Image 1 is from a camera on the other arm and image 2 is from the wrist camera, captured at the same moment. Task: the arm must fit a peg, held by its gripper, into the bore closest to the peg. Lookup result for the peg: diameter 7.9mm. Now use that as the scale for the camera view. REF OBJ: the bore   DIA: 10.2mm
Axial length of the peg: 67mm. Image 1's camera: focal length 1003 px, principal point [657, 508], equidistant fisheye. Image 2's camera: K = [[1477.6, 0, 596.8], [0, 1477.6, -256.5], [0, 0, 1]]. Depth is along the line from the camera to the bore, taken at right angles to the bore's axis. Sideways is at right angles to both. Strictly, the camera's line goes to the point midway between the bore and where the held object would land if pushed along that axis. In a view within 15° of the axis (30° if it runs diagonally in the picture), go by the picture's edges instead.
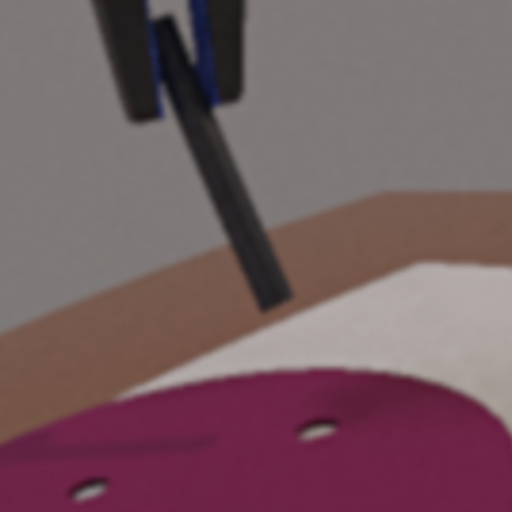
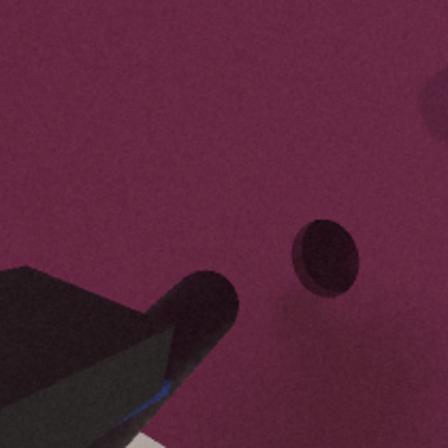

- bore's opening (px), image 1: [316, 427]
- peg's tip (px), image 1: [278, 305]
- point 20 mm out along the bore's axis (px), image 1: [298, 339]
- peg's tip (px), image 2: [203, 306]
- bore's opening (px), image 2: [325, 258]
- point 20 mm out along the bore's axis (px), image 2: [239, 306]
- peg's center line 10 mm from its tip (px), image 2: [181, 328]
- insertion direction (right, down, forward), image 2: [0.34, 0.04, 0.94]
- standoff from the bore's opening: 28 mm
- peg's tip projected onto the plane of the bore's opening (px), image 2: [329, 237]
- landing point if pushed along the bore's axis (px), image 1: [304, 430]

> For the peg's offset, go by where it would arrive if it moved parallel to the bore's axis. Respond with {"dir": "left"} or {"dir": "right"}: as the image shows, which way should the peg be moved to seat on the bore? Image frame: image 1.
{"dir": "right"}

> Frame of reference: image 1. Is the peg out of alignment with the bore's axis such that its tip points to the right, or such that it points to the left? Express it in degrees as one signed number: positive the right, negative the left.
14

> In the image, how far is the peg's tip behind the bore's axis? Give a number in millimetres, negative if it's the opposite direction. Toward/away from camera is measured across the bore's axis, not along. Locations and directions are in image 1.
-1

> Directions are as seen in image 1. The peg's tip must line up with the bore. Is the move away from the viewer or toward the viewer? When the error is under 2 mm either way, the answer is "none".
none

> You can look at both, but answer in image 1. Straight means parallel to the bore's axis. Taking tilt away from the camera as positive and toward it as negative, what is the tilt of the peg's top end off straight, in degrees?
+17°

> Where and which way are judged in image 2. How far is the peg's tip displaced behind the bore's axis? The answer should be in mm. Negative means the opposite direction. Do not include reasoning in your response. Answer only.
-2
